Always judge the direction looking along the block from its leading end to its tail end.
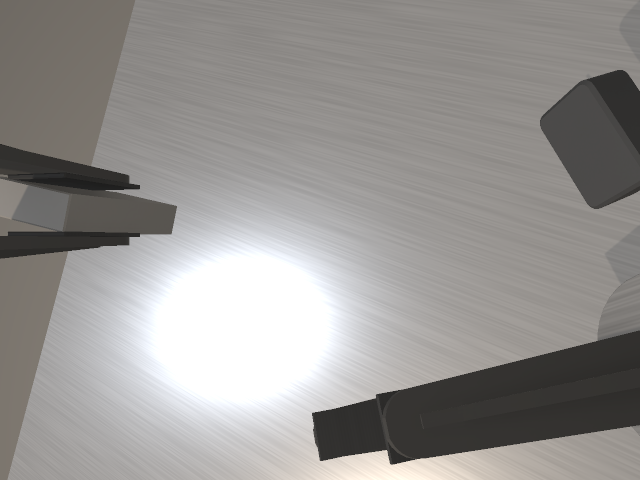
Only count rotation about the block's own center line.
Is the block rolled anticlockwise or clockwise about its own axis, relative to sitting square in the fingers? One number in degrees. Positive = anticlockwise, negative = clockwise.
13

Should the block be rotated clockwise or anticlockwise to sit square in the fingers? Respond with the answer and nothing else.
Clockwise
